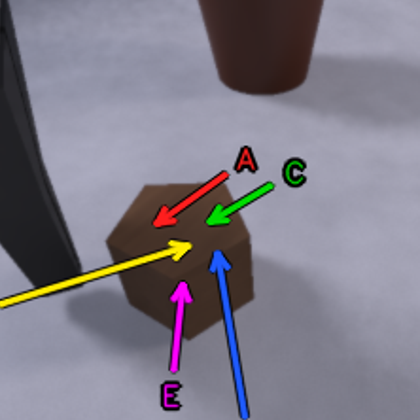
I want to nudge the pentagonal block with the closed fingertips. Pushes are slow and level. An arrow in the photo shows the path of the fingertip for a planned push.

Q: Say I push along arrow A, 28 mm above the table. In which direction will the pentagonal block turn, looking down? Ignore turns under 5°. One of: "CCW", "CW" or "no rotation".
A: CCW
